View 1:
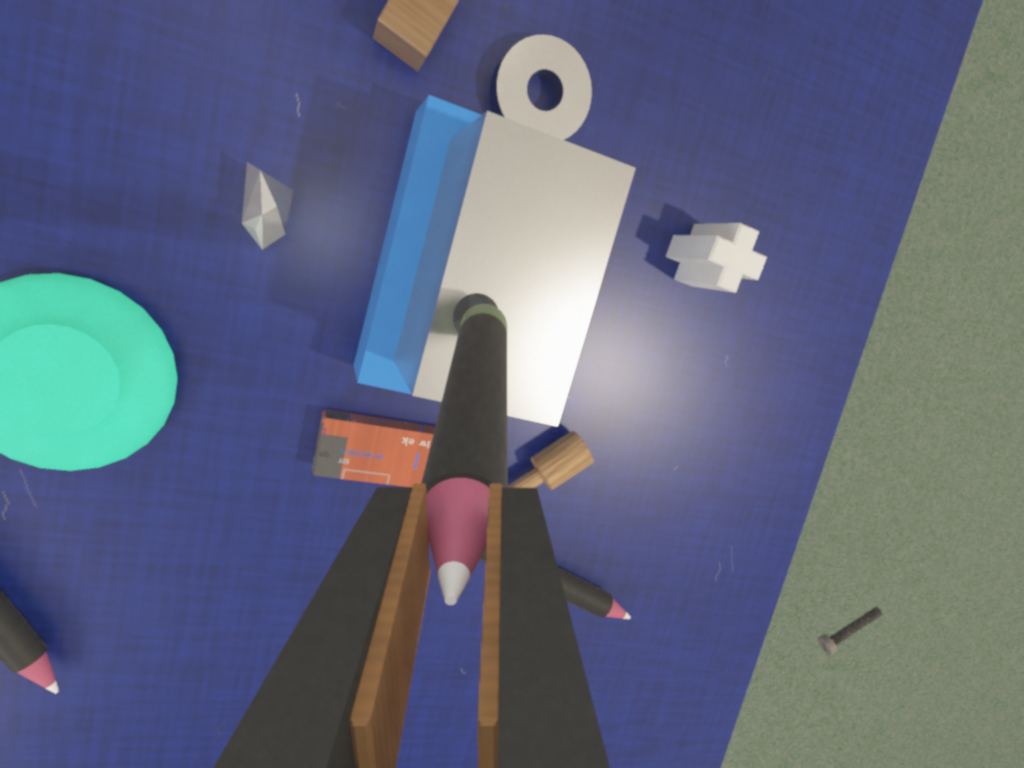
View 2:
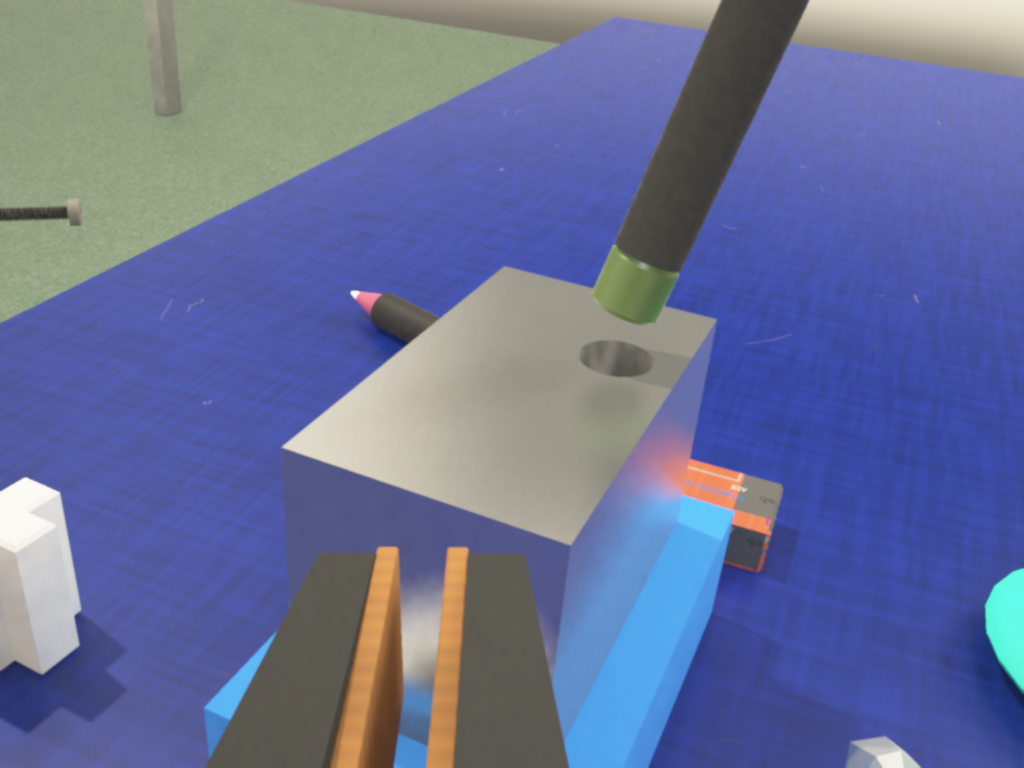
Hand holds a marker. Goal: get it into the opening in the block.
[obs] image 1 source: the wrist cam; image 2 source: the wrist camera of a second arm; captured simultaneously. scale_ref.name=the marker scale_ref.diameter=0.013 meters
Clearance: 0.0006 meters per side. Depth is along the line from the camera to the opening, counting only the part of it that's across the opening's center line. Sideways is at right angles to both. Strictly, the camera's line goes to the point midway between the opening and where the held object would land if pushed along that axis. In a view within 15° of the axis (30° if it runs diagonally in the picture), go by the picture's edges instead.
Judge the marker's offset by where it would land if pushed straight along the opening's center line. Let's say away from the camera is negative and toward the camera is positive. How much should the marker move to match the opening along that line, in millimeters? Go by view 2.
+1.1 mm
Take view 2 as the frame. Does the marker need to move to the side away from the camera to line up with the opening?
No
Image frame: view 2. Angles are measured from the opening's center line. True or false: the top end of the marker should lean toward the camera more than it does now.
True
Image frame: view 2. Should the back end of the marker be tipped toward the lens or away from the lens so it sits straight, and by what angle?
Toward the lens, 8.7°
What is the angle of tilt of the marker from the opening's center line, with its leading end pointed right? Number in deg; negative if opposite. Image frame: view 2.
-15.8
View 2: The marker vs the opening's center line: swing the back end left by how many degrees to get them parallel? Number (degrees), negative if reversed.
15.8
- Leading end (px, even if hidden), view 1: (484, 325)
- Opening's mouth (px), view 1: (476, 317)
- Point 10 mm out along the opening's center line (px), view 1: (484, 321)
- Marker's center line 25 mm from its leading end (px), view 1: (480, 354)
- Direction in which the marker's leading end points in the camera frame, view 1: [-0.01, -0.37, 0.93]
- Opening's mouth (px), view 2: (616, 358)
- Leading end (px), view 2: (622, 310)
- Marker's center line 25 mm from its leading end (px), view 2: (680, 183)
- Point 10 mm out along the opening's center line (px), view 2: (623, 309)
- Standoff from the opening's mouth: 9.4 mm
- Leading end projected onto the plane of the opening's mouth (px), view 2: (616, 355)
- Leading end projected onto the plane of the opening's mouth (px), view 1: (476, 320)
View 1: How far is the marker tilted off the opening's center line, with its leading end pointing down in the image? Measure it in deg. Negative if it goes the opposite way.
-15.2
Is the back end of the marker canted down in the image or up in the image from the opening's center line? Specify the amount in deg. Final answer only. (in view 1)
15.2 degrees down
